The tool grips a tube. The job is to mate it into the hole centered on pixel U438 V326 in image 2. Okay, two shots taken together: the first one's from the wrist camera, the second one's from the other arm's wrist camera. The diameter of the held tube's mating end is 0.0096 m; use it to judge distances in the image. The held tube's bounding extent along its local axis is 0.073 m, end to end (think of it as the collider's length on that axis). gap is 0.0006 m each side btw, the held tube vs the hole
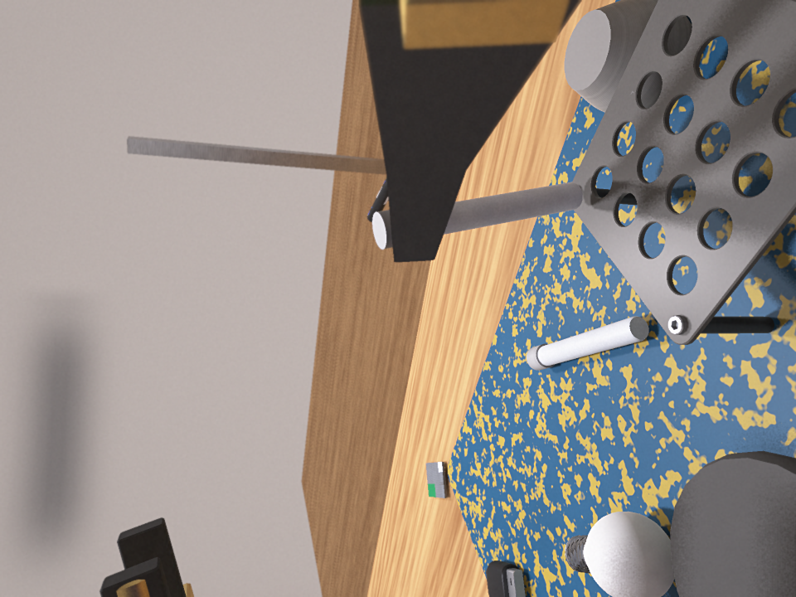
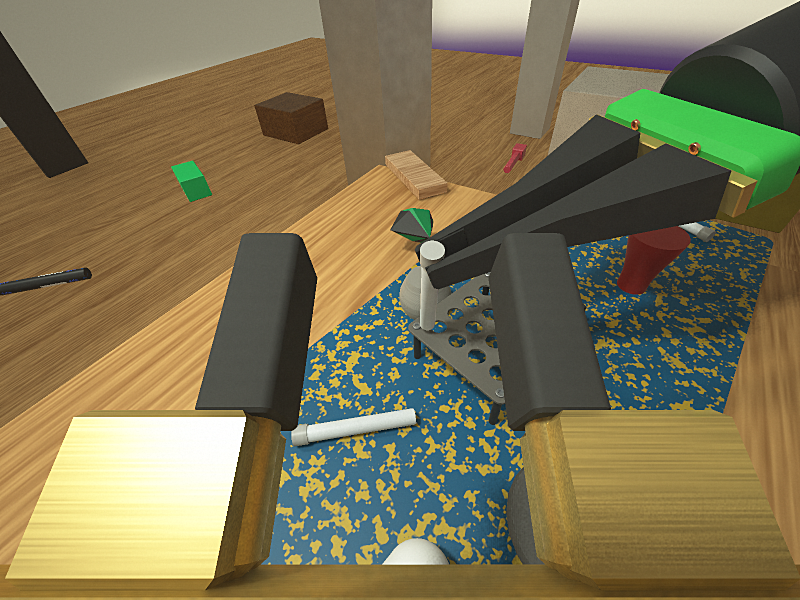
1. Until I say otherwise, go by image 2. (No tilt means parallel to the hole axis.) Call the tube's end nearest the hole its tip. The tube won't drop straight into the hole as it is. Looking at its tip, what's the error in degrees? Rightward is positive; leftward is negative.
-1.9°
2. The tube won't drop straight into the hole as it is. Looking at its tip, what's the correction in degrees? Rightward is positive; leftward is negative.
+1.9°
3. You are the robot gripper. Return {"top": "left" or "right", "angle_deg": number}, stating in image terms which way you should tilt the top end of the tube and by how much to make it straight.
{"top": "left", "angle_deg": 1.9}
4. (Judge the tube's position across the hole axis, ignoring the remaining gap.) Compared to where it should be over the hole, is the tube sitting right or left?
left
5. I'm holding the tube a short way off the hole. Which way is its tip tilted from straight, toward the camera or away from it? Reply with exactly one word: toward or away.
away
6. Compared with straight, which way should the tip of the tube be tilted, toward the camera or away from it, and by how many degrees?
Toward the camera, 12.7°
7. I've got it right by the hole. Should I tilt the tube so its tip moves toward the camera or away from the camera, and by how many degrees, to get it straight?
Tip toward the camera, 12.7°
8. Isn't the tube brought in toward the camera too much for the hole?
Yes
